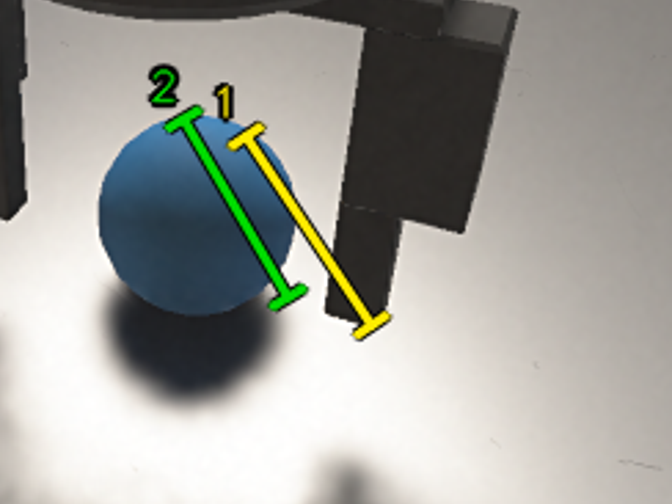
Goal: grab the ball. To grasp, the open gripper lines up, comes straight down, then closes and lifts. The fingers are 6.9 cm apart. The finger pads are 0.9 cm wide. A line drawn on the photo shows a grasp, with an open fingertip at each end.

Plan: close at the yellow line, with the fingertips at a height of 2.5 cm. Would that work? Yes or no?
No
